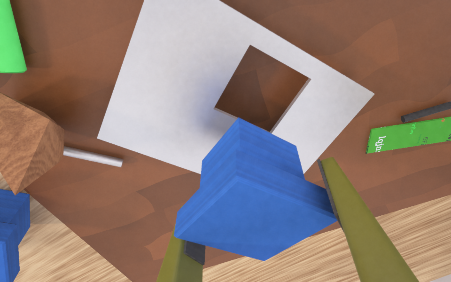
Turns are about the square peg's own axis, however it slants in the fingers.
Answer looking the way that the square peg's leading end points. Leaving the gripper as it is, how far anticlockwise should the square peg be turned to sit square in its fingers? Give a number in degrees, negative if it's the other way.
-28.7
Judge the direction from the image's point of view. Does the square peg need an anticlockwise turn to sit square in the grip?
No
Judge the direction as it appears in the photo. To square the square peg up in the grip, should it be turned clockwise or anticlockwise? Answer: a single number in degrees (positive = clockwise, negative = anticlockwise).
28.7
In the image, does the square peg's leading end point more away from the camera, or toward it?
Away
